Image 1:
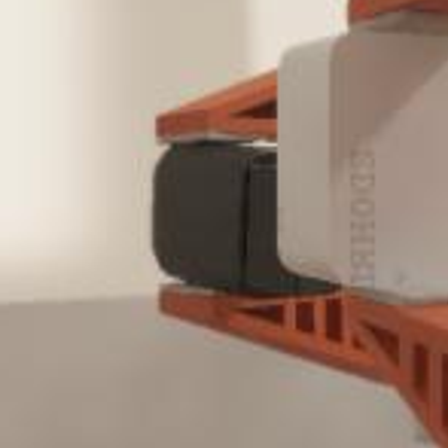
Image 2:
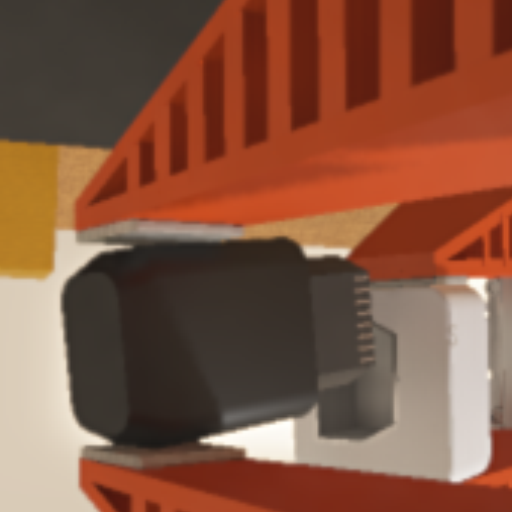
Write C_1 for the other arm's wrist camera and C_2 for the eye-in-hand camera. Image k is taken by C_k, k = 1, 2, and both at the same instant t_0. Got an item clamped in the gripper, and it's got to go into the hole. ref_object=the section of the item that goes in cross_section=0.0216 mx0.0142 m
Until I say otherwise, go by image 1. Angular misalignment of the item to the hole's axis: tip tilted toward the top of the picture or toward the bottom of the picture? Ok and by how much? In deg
1.6° down

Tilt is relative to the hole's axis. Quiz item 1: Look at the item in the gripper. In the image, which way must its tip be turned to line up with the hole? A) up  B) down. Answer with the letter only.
A

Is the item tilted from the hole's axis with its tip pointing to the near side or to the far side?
far side

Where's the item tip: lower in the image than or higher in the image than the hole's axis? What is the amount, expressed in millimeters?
10.9 mm lower

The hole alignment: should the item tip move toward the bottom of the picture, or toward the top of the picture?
up

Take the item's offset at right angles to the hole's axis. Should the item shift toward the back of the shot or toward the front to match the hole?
Toward the front

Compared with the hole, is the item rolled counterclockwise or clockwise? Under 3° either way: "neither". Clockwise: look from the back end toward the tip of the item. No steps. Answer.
neither

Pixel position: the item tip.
(331, 232)

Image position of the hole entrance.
(350, 167)

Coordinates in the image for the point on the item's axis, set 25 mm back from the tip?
(248, 218)

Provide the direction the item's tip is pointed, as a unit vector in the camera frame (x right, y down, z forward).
[0.64, 0.04, -0.77]

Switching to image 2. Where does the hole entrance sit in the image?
(353, 379)

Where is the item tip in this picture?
(336, 319)

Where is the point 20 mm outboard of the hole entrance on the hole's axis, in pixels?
(295, 390)

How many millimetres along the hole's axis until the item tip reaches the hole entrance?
13.0 mm

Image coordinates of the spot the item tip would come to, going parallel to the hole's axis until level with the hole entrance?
(372, 316)

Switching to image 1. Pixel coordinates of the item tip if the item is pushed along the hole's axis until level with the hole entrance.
(371, 238)

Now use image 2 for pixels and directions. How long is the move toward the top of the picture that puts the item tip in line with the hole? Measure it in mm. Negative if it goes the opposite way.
-10.7

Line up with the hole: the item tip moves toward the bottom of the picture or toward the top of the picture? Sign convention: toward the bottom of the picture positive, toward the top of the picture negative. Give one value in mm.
10.7
